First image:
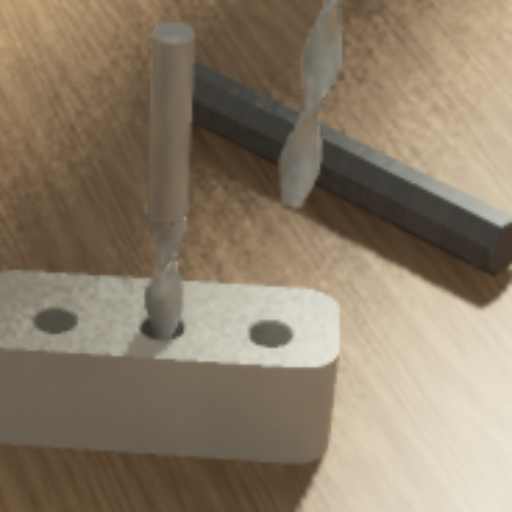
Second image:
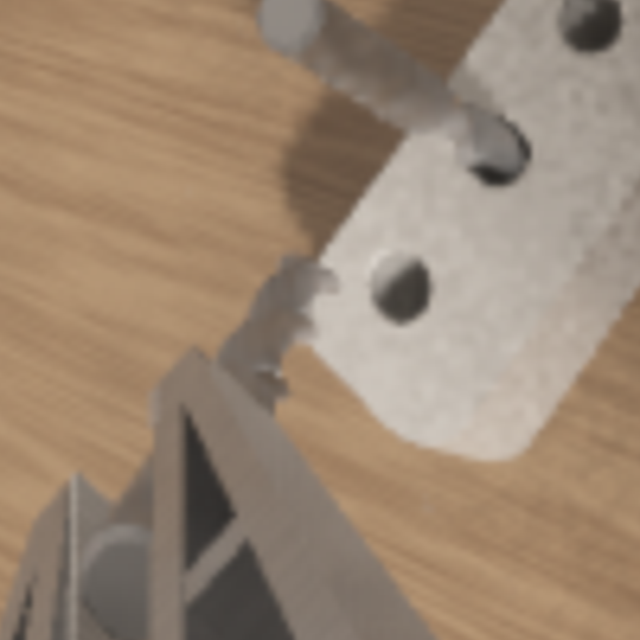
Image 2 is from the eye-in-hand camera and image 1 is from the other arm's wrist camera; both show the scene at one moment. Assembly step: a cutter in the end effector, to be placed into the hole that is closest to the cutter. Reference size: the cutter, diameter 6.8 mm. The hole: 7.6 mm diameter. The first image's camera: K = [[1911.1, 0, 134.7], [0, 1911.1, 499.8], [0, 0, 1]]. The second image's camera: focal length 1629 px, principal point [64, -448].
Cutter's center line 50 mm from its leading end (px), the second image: [213, 443]
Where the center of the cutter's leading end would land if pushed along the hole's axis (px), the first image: [280, 327]
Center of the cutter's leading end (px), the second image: [310, 273]
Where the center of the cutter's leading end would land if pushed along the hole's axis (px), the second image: [402, 311]
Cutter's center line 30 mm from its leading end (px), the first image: [328, 21]
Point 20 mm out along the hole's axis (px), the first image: [278, 235]
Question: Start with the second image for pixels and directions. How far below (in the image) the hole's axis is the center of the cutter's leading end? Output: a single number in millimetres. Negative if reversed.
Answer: +2
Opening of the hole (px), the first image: [270, 333]
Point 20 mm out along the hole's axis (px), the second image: [327, 254]
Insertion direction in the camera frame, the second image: [0.53, 0.48, 0.70]
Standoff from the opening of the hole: 25 mm
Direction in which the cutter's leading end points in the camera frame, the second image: [0.29, 0.16, 0.94]
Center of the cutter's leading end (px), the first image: [291, 204]
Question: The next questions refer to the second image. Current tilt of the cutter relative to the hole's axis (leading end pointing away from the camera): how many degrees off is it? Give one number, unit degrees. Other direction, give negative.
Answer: +22
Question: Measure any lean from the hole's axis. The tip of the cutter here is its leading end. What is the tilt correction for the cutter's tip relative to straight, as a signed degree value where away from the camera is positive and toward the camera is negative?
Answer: -22°
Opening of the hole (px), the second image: [398, 285]
